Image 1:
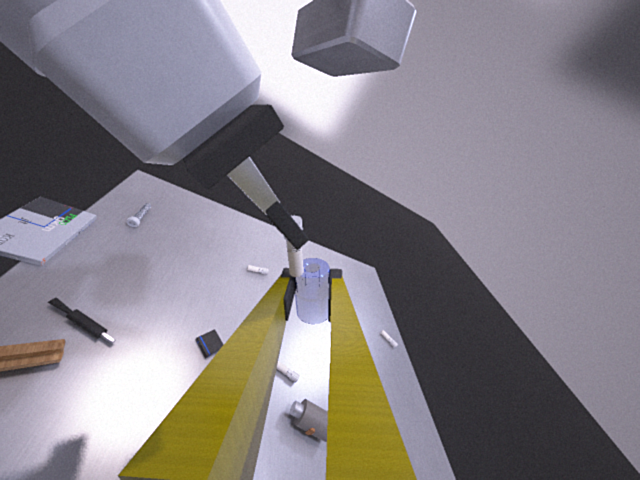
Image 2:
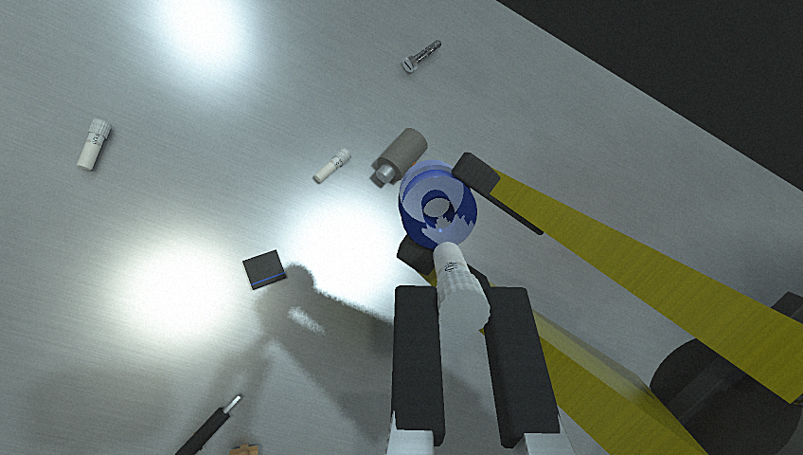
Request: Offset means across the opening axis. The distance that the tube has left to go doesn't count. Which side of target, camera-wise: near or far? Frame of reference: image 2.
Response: Far.

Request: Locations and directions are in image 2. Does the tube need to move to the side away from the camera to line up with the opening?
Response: No

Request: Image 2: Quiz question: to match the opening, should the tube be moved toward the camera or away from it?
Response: Toward it
